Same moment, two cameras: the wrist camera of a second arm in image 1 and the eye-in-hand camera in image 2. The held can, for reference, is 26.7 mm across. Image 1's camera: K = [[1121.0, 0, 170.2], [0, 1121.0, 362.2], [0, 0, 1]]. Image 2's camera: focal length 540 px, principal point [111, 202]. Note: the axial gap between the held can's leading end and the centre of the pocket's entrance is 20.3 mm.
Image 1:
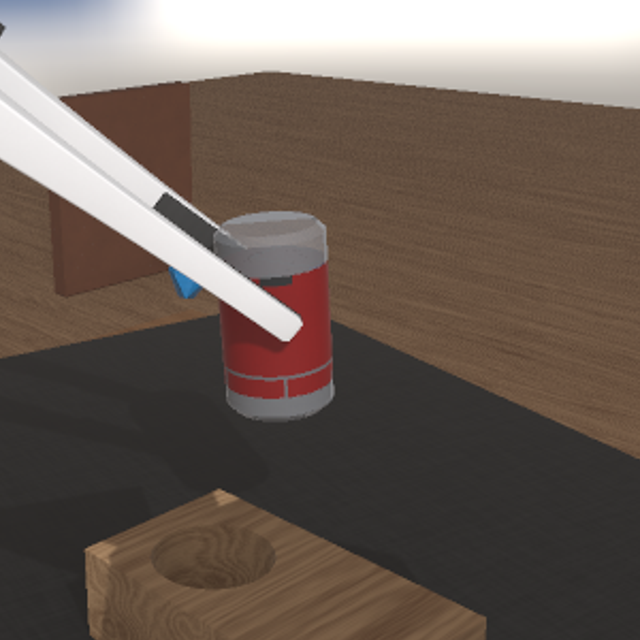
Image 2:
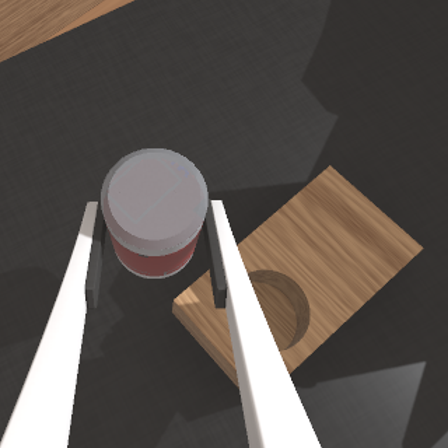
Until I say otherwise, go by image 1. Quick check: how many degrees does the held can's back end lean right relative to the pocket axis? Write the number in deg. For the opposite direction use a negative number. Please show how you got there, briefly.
Leading end at [280, 402]
30 mm back along its center line: [272, 288]
If it were straight, that would be at [281, 287]
The difference has a component of 8.7 px left
At about 4.17 px/mm, that's 8.7 / 4.17 = 2.1 mm
Its back end leans asin(2.1 / 30) = 4° that way, so its leading end points right
=> -4
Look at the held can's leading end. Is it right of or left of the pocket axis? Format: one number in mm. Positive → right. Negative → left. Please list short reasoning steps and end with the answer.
Leading end at [280, 402], pocket at [213, 555]
Gap along the axis ≈ 20.3 mm
Pushed straight in, it lands at [279, 475]
Its miss has a component of 66.0 px right
Scale that way ≈ 4.16 px/mm
Offset = 66.0 / 4.16 = 15.9 mm
=> 15.9
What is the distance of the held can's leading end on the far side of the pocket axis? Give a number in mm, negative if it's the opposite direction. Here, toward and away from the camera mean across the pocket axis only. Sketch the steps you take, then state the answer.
Image 1: leading end at [280, 402], pocket at [213, 555]
Image 2: leading end at [154, 239], pocket at [268, 309]
Let g be the gap along the axis, d the offset away from image 1's camera, and s the offset to the right in image 1
s ≈ 15.9 mm
In image 1 it looks 37.6 mm out along the axis: 0.86 g + 0.51 d - 0.02 s = 37.6
In image 2 it looks -10.1 mm out along the axis: 0.26 g - 0.66 d + 0.7 s = -10.1
Solving: g = 20.3 mm, d = 40.2 mm
=> 40.2
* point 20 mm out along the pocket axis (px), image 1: [212, 475]
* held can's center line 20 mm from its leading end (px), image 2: [154, 223]
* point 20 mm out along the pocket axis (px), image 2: [280, 297]
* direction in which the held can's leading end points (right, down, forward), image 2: [0.08, 0.30, 0.95]
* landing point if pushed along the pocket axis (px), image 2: [154, 256]
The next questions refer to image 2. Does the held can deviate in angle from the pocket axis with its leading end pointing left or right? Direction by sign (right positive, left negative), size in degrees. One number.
0
